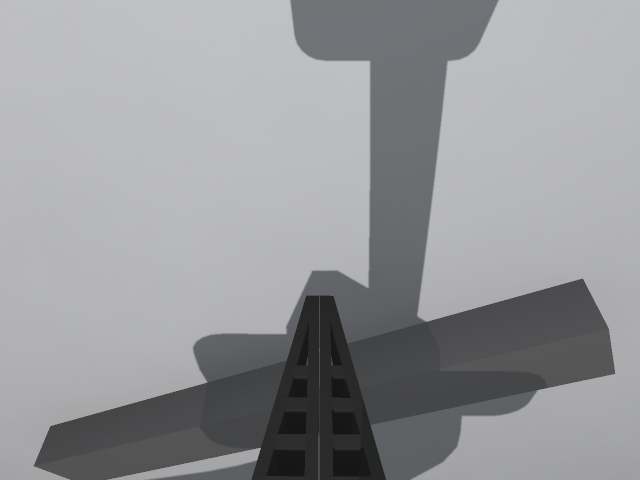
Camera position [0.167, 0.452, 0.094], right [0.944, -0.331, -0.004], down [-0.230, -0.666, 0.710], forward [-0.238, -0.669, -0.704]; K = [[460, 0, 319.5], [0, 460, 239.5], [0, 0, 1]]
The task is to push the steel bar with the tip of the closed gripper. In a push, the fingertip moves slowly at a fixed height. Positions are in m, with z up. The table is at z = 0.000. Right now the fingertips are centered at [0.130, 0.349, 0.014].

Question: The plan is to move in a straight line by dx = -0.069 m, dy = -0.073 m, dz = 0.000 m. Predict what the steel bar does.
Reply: It slides, and turns counterclockwise by about 10° (seen from above).
